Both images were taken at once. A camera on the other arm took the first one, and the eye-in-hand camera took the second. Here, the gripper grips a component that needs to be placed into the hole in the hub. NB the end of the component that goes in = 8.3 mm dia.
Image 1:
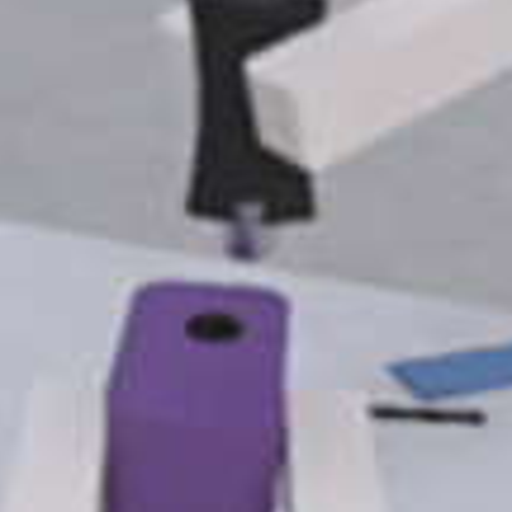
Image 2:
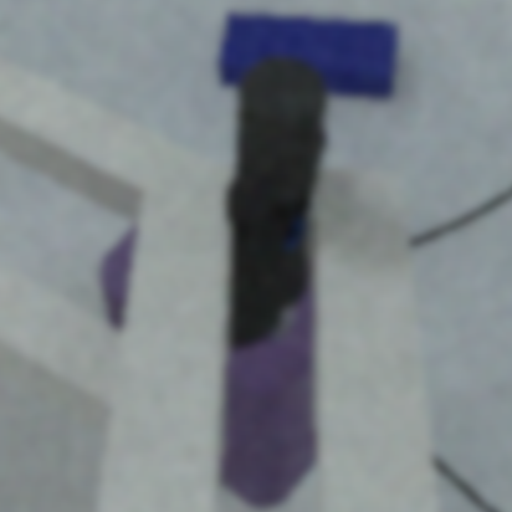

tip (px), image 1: x=249, y=252
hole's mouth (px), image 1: x=214, y=327
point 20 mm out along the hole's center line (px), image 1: x=219, y=201
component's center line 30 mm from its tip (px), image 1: x=255, y=50
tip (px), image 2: x=264, y=323
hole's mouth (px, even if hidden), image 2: x=244, y=309
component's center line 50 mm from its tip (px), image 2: x=281, y=106
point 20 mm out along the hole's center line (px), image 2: x=243, y=236
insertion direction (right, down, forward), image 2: [0.00, 0.66, 0.75]
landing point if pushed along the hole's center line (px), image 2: x=264, y=353
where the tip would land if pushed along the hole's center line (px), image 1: x=246, y=305

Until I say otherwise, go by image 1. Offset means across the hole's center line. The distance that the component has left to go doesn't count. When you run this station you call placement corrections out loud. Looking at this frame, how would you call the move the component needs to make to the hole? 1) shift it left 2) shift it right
1

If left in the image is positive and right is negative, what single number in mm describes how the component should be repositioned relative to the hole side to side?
+4.4 mm

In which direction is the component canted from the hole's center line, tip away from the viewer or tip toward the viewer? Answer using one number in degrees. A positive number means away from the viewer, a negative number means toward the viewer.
-1.6

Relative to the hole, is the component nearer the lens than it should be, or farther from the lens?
Farther

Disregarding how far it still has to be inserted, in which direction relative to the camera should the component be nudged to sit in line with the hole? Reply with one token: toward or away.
toward
